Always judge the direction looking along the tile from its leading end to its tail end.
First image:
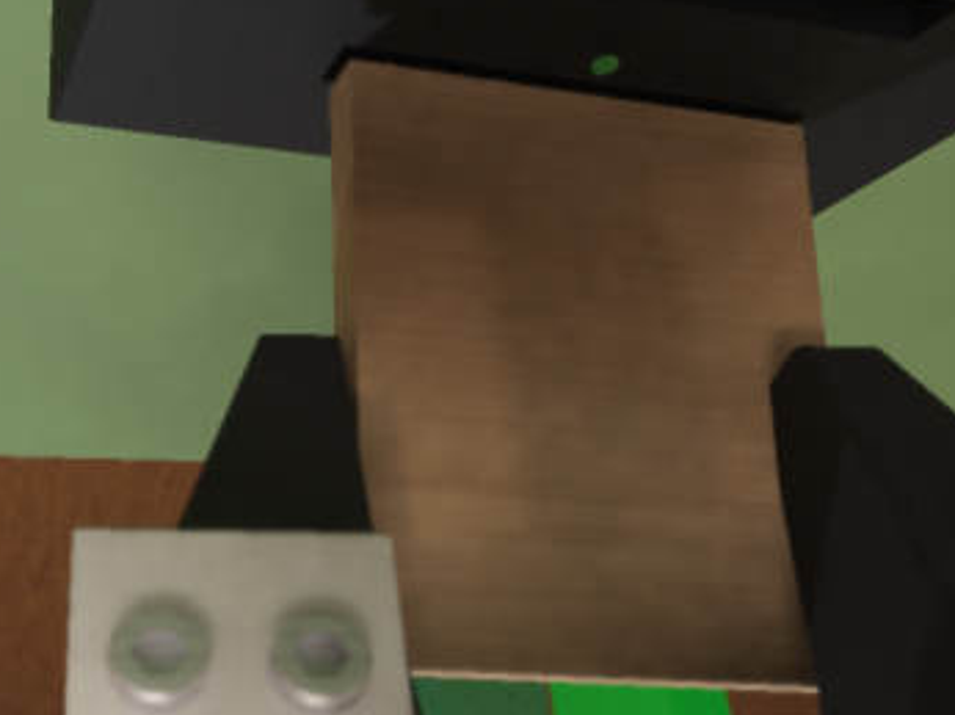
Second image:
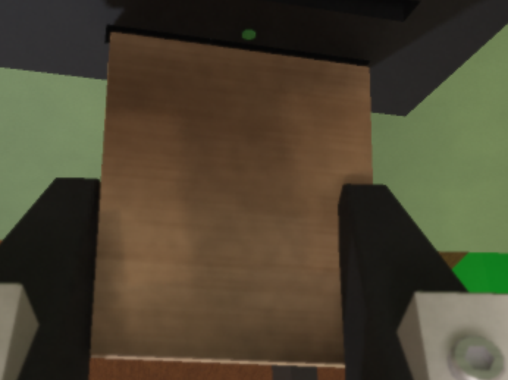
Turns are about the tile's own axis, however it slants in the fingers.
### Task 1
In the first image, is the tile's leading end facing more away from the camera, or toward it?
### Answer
Away
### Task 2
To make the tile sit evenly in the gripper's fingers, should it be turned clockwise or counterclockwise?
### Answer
Clockwise
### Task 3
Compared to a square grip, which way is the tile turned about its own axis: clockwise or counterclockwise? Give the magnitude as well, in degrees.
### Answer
12° counterclockwise
